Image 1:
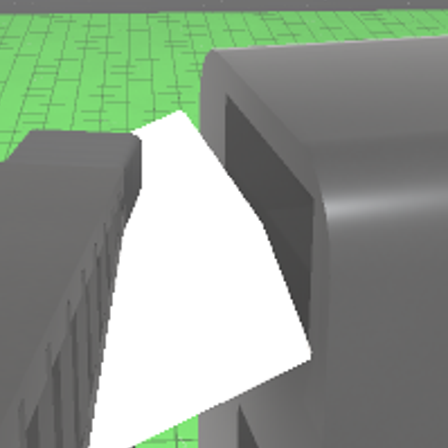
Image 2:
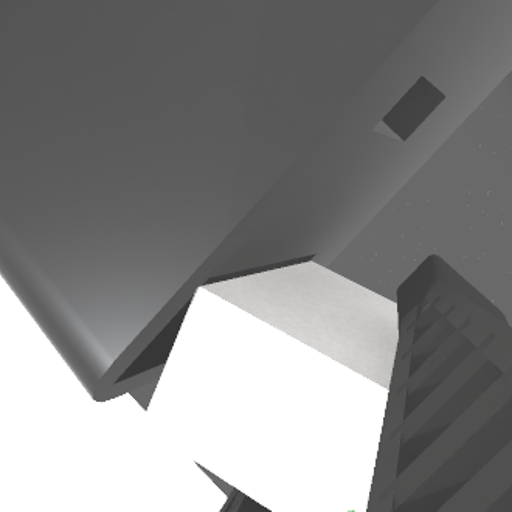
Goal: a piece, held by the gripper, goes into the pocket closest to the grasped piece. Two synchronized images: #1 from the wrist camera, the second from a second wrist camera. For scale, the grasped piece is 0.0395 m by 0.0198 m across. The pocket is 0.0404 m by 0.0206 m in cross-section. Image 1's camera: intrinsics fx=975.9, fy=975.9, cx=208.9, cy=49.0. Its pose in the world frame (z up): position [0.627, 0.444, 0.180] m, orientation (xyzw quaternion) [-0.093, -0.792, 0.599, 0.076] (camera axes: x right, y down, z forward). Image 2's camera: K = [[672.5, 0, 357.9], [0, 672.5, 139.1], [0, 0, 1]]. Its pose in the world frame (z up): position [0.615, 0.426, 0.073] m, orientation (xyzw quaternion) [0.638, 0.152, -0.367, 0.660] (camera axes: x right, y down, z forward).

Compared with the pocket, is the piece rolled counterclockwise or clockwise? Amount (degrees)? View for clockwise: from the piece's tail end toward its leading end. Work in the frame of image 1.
0°
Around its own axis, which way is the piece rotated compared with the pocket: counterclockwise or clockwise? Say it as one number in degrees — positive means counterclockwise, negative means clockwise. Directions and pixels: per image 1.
0
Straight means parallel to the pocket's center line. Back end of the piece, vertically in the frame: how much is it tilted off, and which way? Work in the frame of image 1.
19°, down
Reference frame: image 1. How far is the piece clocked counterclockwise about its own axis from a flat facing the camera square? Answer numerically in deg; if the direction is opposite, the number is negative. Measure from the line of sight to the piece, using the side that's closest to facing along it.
-30
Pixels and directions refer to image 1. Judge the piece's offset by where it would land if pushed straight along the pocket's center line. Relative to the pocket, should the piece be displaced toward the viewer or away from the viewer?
Away from the viewer
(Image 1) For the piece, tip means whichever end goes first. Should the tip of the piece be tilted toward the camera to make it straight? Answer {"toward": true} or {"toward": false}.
{"toward": false}
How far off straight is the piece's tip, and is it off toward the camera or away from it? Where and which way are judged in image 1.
9°, toward the camera
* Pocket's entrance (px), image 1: [262, 208]
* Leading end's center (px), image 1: [240, 218]
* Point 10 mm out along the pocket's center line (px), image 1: [191, 214]
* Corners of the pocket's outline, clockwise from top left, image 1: [225, 92], [314, 198], [307, 354], [224, 214]
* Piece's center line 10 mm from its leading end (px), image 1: [173, 250]
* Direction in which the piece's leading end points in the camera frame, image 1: [0.91, -0.40, 0.13]
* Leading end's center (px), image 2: [239, 327]
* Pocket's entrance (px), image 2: [231, 308]
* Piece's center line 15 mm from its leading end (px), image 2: [321, 373]
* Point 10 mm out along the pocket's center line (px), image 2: [271, 355]
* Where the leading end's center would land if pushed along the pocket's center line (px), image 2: [224, 310]
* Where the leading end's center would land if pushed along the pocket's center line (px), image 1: [267, 216]
